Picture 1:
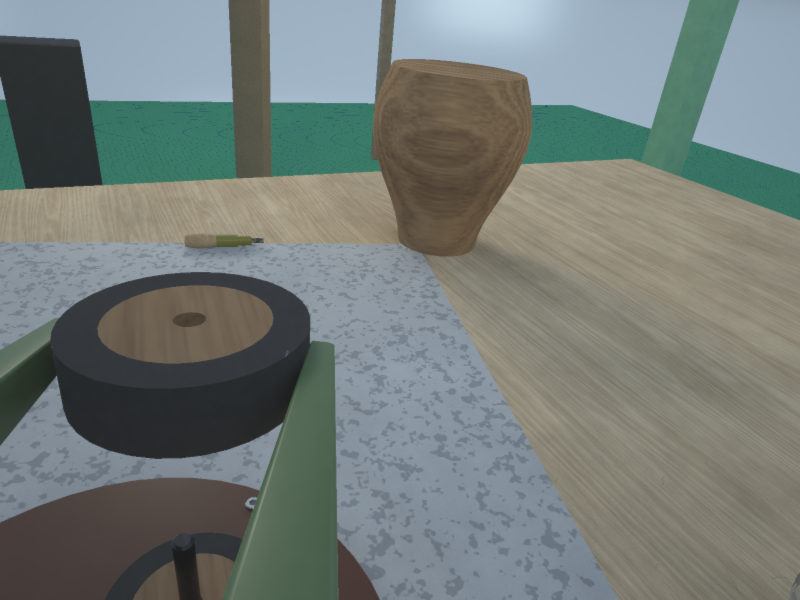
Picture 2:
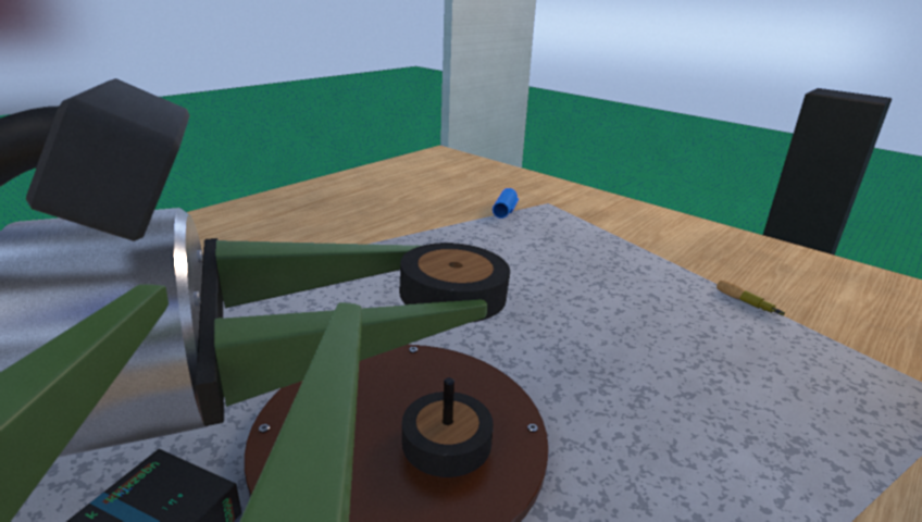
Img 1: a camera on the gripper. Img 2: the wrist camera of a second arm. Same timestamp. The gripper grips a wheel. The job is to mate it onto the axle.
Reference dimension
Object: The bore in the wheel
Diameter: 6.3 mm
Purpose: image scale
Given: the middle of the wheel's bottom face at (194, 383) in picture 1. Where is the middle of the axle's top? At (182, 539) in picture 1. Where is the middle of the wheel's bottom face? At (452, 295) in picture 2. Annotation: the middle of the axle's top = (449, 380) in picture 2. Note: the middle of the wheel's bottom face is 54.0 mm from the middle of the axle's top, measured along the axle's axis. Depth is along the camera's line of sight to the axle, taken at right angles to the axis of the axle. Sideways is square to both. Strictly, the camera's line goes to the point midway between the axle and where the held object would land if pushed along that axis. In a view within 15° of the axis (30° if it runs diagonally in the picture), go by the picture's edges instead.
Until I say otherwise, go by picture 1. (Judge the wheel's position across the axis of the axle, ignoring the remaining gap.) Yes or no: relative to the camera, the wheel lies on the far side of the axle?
No
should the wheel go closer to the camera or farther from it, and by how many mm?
farther from the camera, 6.0 mm
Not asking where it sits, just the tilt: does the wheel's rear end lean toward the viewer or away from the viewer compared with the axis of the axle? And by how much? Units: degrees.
Away, 3 deg
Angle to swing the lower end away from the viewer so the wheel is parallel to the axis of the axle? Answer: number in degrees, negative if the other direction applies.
3
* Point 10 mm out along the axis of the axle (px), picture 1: (179, 513)
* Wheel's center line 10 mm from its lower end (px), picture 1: (191, 342)
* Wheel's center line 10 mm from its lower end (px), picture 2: (454, 275)
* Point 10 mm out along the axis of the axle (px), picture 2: (449, 363)
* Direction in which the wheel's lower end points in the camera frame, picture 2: [-0.09, 0.90, 0.43]
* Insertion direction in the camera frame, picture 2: [-0.04, 0.89, 0.45]
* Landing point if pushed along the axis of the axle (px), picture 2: (449, 391)
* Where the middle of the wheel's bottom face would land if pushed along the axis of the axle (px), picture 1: (210, 552)
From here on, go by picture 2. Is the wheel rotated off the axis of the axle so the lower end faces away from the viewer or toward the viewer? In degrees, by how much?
Toward, 1 deg
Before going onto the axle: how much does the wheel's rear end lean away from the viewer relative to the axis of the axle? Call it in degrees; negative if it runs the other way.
1
